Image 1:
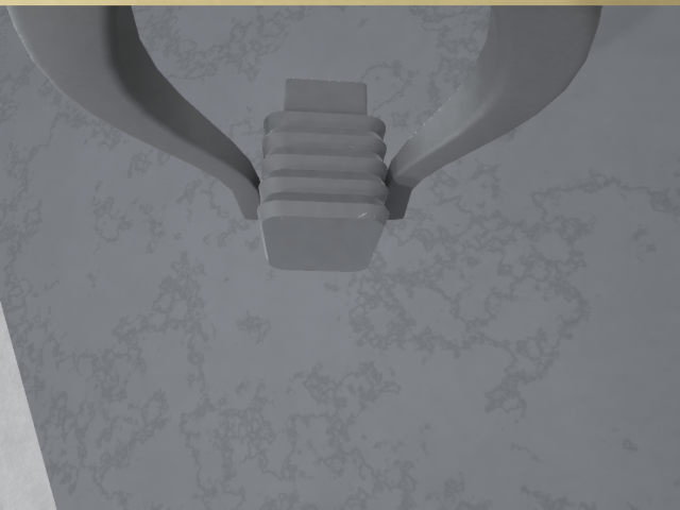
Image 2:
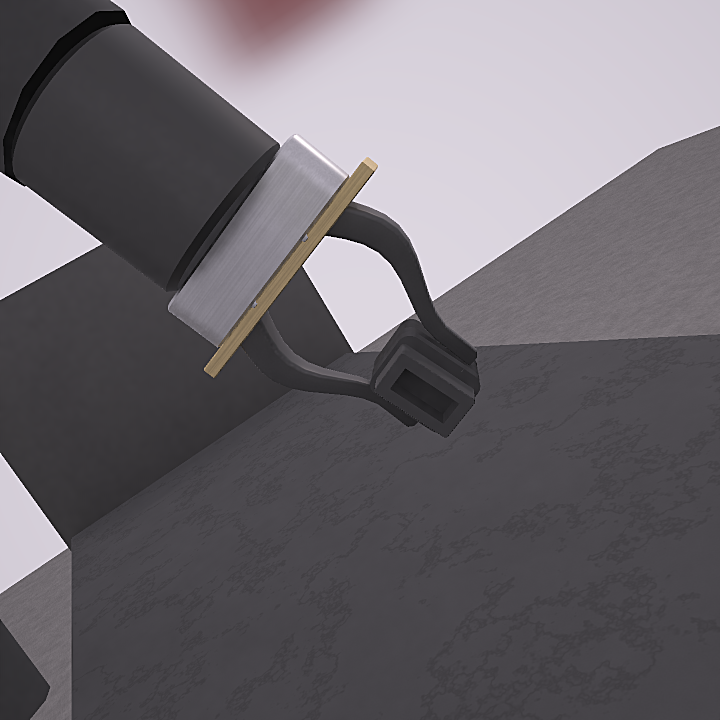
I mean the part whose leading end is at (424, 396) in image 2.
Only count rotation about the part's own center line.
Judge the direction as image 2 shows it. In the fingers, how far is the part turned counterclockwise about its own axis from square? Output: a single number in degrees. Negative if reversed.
5
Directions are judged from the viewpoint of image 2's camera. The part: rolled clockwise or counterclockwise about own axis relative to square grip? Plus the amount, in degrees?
counterclockwise, 5 degrees
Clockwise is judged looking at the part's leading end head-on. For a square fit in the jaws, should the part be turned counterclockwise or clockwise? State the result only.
clockwise
